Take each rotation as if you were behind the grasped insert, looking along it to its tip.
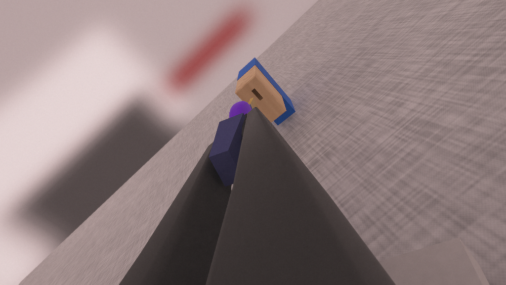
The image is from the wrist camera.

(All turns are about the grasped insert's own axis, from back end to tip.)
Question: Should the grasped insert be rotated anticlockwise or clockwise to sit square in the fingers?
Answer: Anticlockwise

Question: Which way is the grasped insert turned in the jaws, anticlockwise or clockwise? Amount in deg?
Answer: 17 degrees clockwise

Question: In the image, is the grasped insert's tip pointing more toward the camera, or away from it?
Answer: Away
